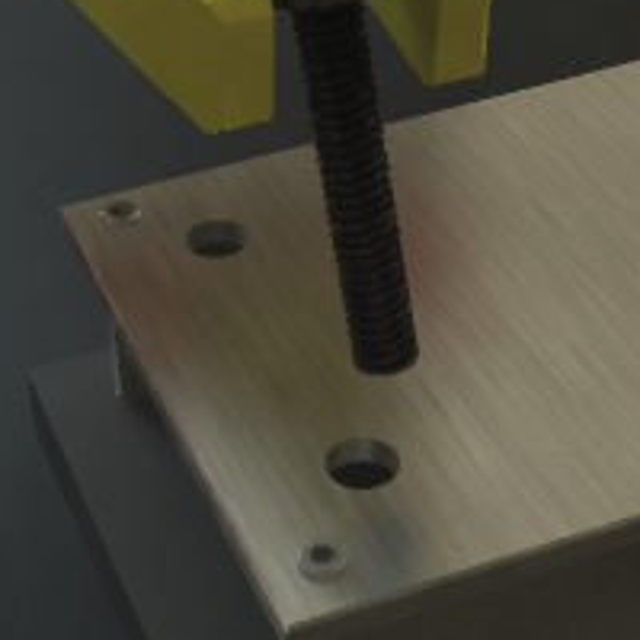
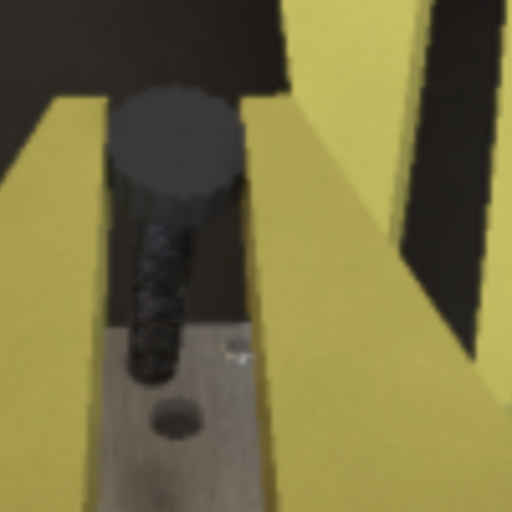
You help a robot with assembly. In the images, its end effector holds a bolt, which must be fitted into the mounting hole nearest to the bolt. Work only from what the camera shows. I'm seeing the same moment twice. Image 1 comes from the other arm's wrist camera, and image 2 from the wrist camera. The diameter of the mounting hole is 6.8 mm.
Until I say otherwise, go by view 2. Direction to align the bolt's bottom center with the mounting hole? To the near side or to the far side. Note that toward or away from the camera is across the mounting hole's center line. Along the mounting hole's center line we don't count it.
far side
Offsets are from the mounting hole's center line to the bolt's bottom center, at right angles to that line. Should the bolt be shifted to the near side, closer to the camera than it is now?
No
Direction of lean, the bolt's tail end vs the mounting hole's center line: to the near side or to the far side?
near side
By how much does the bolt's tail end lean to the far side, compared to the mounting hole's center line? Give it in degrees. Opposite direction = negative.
-9
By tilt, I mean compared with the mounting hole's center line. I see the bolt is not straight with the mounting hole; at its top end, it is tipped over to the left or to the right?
It is tipped to the right.
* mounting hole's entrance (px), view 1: [362, 463]
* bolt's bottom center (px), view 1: [386, 359]
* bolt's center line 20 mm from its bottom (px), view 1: [352, 156]
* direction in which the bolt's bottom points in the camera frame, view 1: [0.19, 0.90, 0.40]
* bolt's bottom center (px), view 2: [151, 367]
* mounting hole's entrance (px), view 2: [176, 418]
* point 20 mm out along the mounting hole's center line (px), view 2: [176, 305]
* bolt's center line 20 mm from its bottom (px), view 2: [163, 268]
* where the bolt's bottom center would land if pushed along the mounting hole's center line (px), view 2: [152, 424]
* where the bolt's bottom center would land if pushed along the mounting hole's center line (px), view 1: [388, 448]
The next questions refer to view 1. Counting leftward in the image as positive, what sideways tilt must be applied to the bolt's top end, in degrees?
-7°
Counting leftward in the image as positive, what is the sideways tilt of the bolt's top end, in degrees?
7°
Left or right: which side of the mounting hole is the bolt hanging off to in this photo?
right
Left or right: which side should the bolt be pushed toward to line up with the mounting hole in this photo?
left
